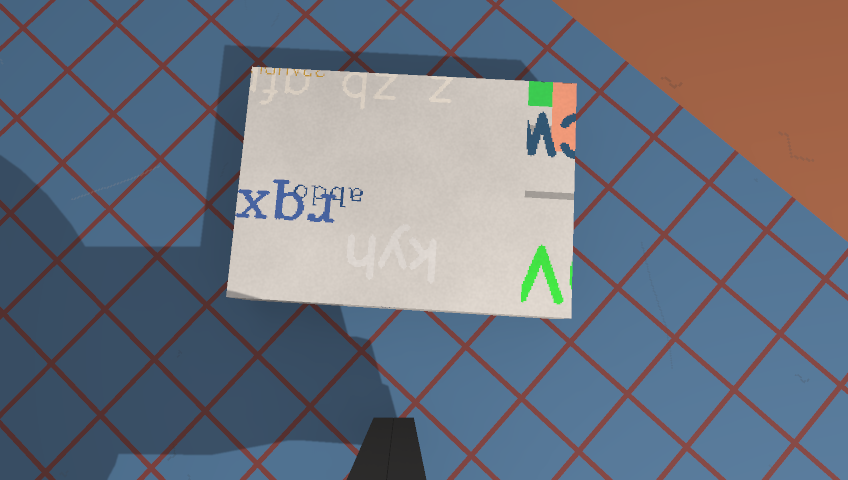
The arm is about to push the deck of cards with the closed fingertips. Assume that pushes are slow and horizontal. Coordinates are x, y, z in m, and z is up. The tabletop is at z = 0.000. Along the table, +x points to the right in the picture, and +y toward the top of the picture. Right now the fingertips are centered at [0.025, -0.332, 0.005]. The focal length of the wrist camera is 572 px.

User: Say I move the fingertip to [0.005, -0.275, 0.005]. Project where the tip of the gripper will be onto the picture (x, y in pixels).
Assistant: [324, 221]

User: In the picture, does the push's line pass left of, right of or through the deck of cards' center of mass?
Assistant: Left of it

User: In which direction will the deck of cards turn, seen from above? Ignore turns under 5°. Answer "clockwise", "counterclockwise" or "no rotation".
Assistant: clockwise
